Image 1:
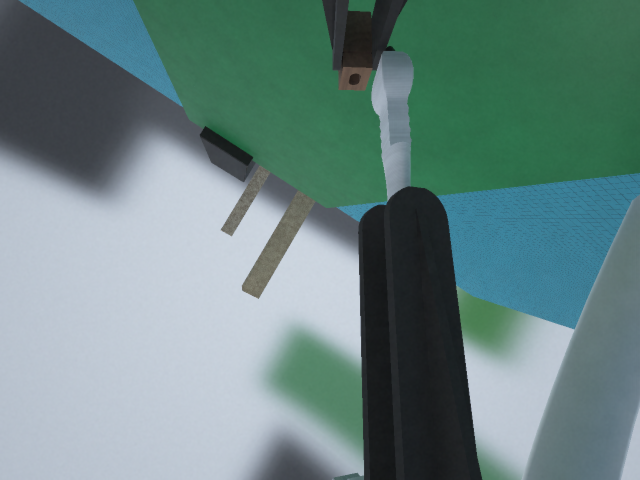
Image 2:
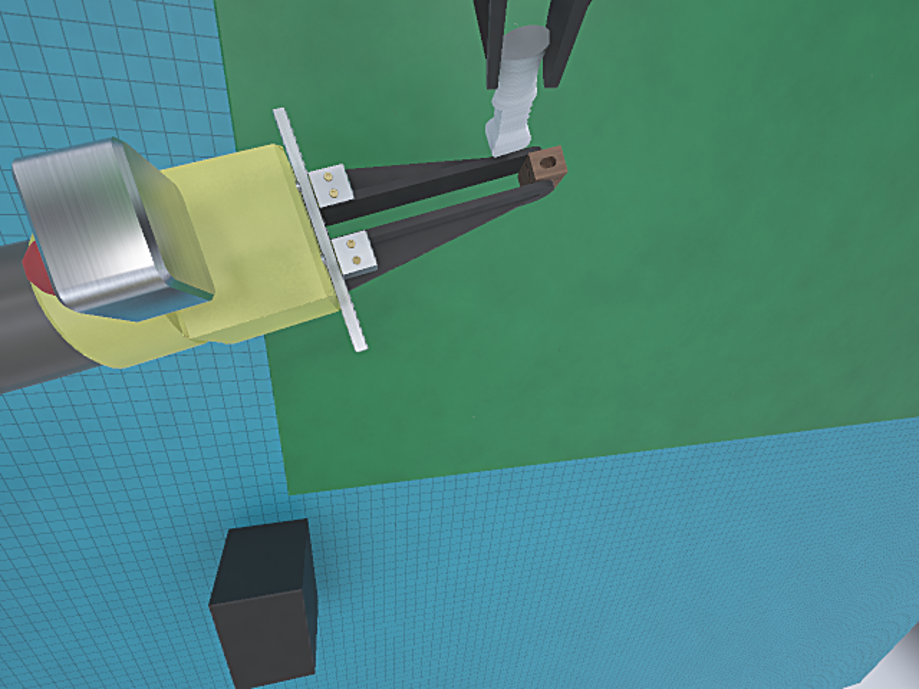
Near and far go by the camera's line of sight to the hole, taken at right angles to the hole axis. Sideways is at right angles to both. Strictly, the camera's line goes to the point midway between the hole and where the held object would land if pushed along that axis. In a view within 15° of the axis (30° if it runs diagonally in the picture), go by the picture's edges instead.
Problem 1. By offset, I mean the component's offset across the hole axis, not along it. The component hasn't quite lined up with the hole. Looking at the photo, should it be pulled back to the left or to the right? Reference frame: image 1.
It should be pulled back to the left.
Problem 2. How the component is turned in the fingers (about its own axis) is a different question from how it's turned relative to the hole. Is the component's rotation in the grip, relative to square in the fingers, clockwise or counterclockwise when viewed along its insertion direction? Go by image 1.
Counterclockwise
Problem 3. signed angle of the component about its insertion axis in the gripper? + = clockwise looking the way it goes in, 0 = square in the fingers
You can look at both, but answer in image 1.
-16°
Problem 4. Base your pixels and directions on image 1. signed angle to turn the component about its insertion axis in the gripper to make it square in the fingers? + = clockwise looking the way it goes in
+16°
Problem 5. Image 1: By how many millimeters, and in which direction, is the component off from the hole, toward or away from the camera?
16.8 mm toward the camera
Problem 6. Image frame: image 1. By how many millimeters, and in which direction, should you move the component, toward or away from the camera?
16.8 mm away from the camera
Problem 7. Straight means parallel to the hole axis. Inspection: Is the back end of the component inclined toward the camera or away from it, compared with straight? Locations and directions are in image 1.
The back end is inclined 6° toward the camera.
